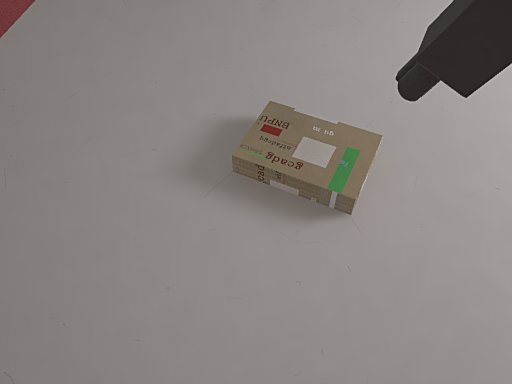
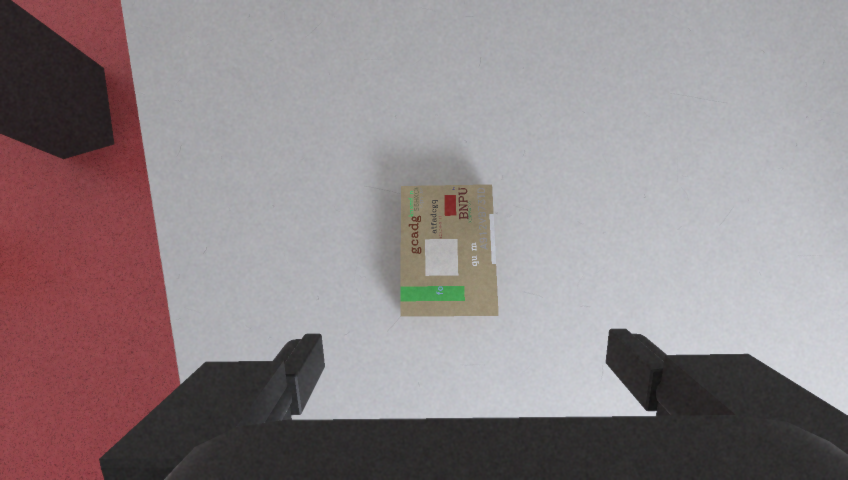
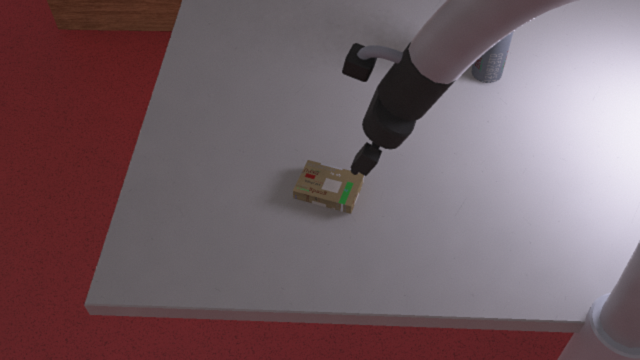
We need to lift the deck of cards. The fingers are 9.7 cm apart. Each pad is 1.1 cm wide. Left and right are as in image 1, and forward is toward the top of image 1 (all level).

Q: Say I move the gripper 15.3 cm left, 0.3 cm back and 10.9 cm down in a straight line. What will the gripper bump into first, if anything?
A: Nothing
